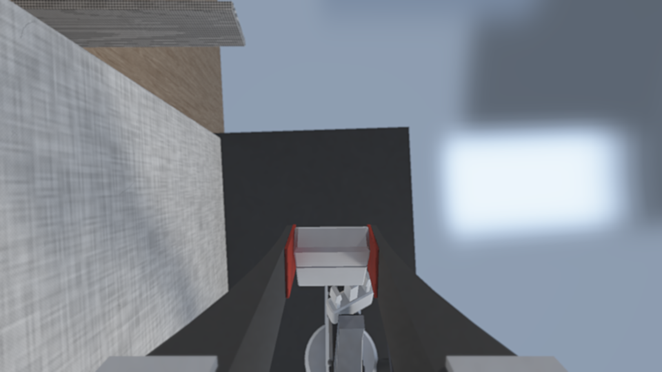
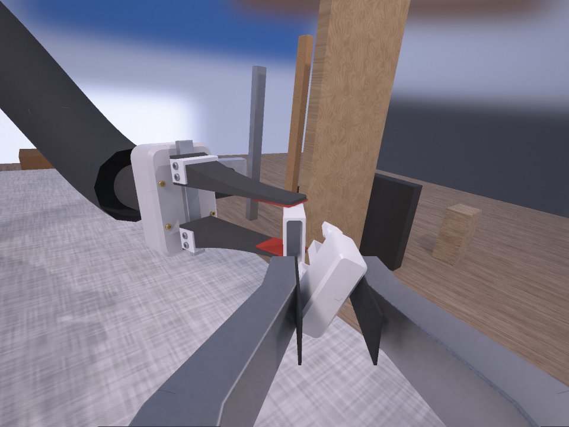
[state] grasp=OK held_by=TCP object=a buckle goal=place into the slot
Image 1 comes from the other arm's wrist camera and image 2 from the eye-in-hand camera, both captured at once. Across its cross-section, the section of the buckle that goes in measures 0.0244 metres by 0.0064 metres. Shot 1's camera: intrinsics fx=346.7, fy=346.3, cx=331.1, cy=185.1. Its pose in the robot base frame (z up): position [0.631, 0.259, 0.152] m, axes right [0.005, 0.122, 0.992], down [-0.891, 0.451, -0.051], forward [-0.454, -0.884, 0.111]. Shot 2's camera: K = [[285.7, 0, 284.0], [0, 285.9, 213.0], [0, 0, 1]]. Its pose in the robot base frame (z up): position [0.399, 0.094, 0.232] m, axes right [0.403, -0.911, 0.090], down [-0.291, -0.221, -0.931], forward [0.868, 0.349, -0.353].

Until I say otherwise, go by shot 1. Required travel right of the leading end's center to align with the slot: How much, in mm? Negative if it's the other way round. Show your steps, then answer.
Leading end at (351, 282), slot at (330, 274)
Gap along the axis ≈ 28.3 mm
Pushed straight in, it lands at (355, 257)
Its miss has a component of 22.7 px right
Scale that way ≈ 2.14 px/mm
Offset = 22.7 / 2.14 = 10.6 mm
So: -10.6
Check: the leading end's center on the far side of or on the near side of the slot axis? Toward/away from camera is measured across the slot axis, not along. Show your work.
Shot 1: leading end at (351, 282), slot at (330, 274)
Shot 2: leading end at (317, 247), slot at (294, 244)
Let g be the gap along the axis, d the offset away from shot 1's camera, and s the offset to the right in shot 1
s ≈ 10.6 mm
In shot 1 it looks 3.9 mm out along the axis: 0.42 g - 0.9 d + 0.07 s = 3.9
In shot 2 it looks 9.2 mm across the axis (right is positive): 1.0 d - 0.04 s = 9.2
Solving: g = 28.1 mm, d = 9.6 mm
So: far side
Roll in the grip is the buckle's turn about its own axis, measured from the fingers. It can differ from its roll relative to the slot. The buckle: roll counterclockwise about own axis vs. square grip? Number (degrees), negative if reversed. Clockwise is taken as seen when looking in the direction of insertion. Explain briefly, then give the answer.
Across its leading end, its midline runs from (333, 291) to (368, 273)
Square in the fingers, that would run from (331, 282) to (371, 281)
So it's rolled about 28° clockwise
So: -28
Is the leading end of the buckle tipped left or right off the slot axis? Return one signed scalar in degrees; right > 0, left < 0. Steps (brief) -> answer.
Leading end at (351, 282)
30 mm back along its center line: (349, 303)
If it were straight, that would be at (348, 302)
The difference has a component of 1.4 px right
At about 1.65 px/mm, that's 1.4 / 1.65 = 0.8 mm
Its back end leans asin(0.8 / 30) = 2° that way, so its leading end points left
So: -2
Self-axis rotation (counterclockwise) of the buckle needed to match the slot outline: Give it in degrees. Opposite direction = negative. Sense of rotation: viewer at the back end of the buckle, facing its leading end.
27
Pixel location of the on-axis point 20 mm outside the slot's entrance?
(330, 291)
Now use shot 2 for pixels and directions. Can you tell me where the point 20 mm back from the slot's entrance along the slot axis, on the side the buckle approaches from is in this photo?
(295, 263)
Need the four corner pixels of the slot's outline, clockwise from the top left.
(286, 220), (302, 220), (301, 267), (286, 267)
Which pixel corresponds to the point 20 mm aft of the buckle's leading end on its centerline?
(323, 272)
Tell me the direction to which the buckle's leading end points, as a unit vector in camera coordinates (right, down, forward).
[0.02, -0.30, 0.96]
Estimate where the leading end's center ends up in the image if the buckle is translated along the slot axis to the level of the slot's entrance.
(311, 222)
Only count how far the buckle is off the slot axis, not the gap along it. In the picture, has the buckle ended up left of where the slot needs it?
No
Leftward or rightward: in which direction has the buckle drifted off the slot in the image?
Rightward
